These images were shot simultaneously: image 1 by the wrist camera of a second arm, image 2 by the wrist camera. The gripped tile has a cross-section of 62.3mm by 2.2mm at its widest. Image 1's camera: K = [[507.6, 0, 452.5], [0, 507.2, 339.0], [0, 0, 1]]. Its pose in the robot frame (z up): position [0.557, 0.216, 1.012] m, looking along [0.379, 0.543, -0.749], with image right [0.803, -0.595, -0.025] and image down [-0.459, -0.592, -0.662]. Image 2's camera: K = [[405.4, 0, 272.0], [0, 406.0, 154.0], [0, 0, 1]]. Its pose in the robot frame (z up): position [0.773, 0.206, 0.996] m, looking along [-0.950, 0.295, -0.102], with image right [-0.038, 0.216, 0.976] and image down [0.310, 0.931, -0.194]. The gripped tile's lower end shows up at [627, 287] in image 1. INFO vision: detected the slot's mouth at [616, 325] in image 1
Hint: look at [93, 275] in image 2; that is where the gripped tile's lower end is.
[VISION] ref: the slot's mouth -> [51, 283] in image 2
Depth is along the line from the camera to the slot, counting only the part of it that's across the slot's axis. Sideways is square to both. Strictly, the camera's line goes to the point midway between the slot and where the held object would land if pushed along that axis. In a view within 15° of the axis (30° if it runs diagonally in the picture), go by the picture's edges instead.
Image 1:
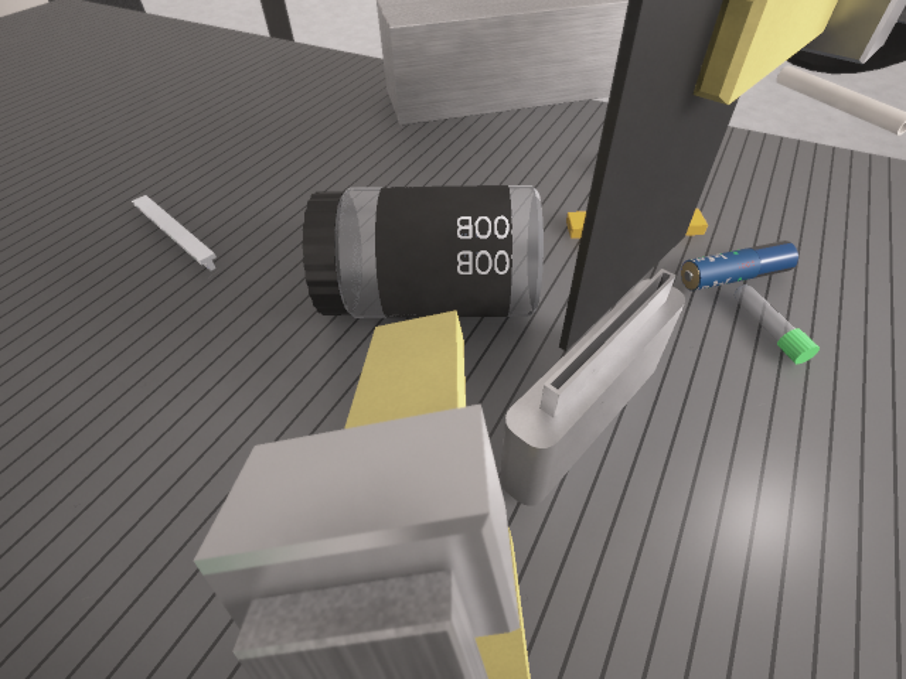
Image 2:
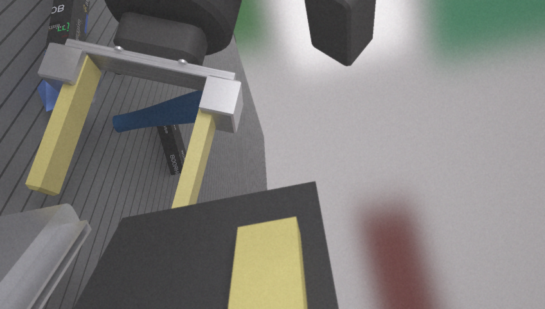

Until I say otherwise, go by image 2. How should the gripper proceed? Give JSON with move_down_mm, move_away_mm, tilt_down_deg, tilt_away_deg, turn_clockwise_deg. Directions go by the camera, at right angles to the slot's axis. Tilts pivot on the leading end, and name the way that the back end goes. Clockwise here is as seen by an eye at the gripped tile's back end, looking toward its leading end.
{"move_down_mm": 0.0, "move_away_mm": -0.1, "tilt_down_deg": 0, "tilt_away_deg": 0, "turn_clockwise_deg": 0}

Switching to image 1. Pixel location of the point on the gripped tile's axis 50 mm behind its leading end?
[684, 107]

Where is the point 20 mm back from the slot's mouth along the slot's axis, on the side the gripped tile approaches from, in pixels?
[631, 275]

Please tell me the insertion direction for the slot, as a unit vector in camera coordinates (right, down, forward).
[0.02, 0.66, 0.75]

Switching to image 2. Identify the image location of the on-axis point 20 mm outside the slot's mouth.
[105, 273]

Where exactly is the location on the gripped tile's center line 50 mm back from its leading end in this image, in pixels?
[234, 250]

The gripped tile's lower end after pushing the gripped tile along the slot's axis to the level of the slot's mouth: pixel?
[51, 282]

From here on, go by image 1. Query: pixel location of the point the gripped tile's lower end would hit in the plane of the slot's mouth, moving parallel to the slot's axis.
[615, 325]
